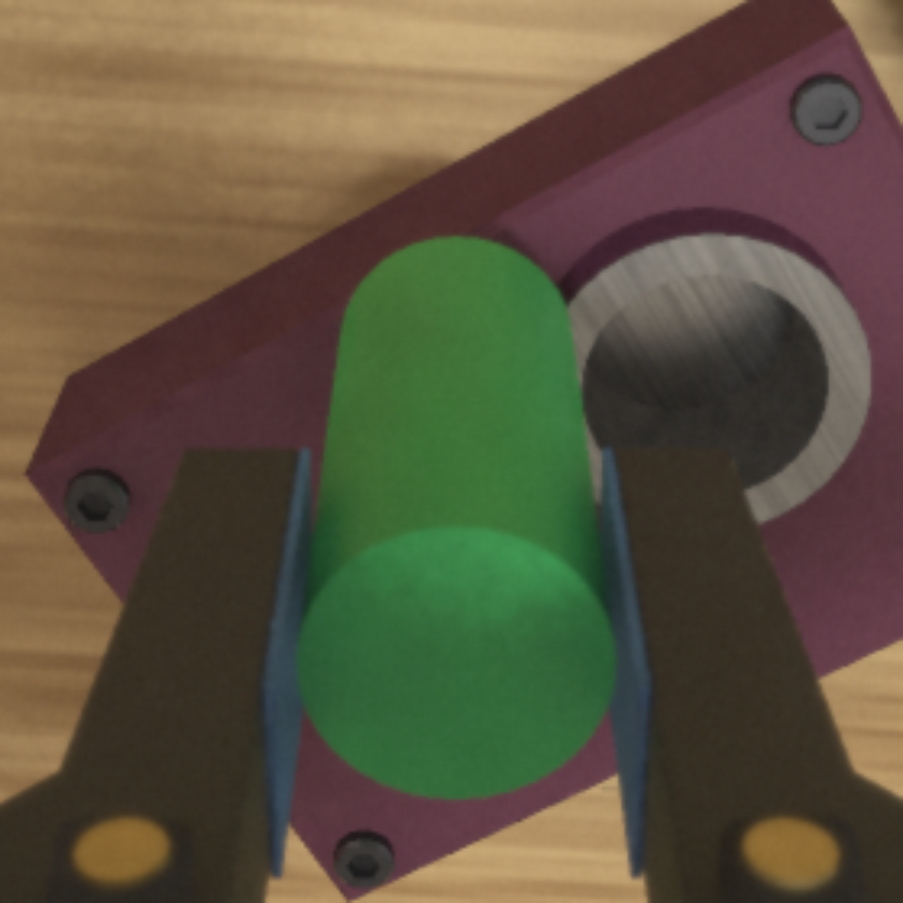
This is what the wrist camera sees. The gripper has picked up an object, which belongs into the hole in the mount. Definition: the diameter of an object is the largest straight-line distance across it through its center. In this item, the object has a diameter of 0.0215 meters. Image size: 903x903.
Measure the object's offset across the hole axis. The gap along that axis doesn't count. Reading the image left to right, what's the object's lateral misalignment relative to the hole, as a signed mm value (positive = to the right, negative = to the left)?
-22.3 mm
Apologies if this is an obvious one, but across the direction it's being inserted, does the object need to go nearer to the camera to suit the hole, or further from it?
further
